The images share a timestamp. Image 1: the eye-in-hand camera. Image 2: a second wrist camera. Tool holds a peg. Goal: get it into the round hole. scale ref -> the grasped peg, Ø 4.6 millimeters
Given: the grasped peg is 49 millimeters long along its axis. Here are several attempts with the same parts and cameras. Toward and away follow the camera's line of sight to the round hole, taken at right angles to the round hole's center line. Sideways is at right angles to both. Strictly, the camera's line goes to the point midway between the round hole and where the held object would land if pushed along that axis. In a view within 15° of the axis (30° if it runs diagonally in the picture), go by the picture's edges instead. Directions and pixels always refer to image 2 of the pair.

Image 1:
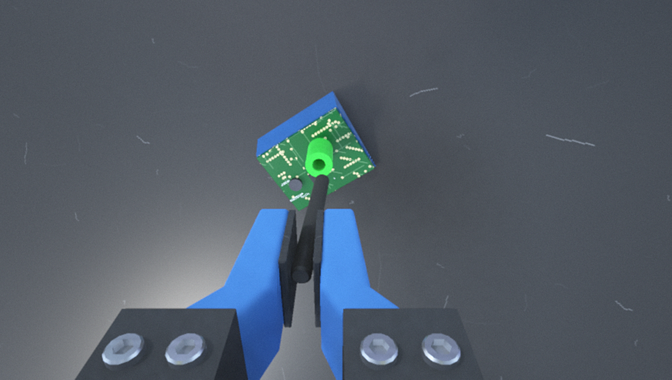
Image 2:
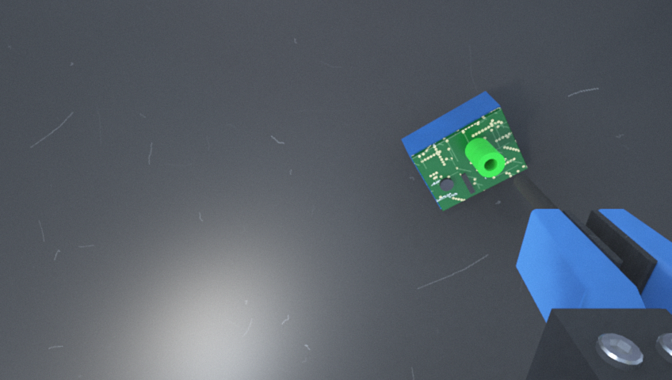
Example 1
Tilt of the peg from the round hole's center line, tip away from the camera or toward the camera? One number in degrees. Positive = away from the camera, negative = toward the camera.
+3.9

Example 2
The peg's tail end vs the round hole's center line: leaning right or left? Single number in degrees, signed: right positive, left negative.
-1.1
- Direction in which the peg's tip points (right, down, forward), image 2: [0.06, -0.44, 0.90]

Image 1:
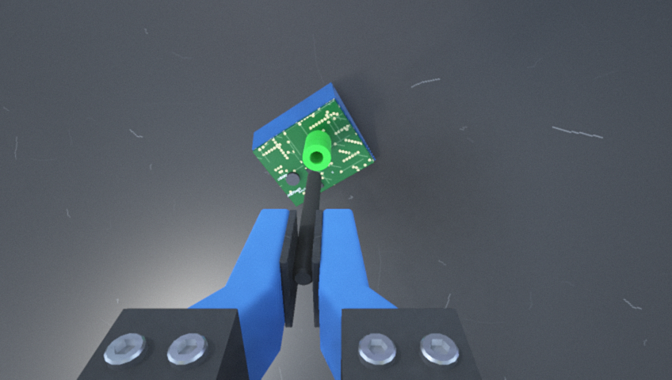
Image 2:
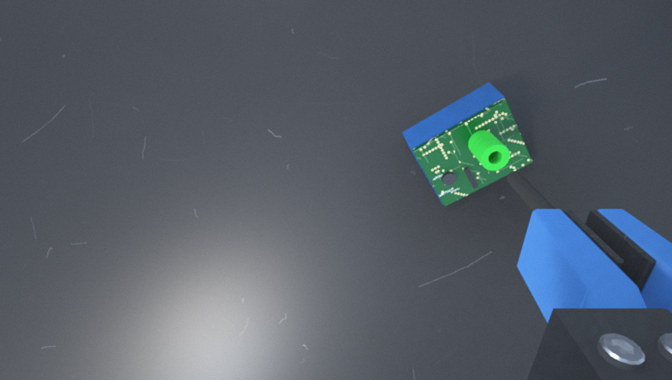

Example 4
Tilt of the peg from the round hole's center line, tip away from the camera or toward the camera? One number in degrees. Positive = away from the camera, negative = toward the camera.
0.0

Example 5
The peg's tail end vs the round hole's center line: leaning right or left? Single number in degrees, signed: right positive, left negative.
0.0
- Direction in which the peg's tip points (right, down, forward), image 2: [0.00, -0.47, 0.88]
